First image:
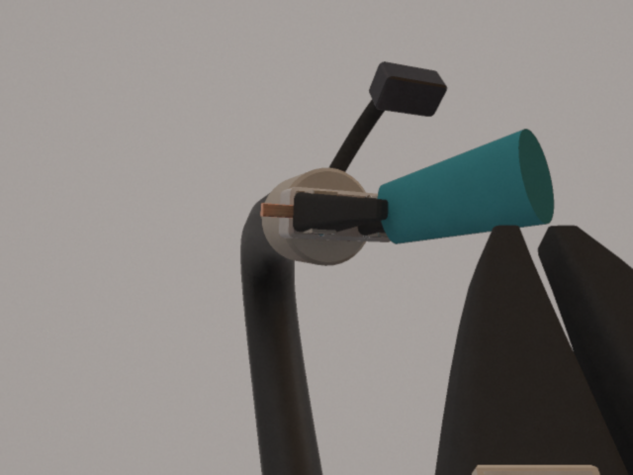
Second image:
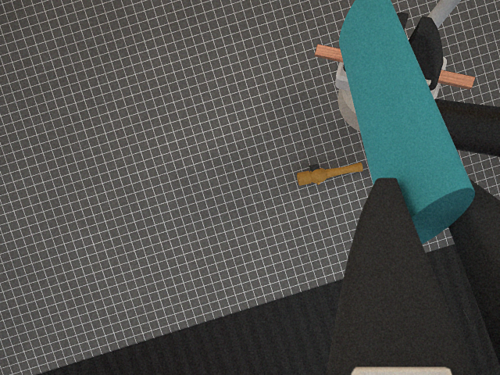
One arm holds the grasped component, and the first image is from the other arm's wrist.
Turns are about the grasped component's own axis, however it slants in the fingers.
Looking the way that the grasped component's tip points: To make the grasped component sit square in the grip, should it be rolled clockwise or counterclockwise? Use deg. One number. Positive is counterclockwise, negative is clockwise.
15

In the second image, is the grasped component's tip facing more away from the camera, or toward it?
Away

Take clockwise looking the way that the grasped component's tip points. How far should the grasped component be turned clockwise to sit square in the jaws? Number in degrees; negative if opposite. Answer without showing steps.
-15

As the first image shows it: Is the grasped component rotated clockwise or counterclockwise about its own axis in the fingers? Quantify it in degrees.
Counterclockwise, 15°
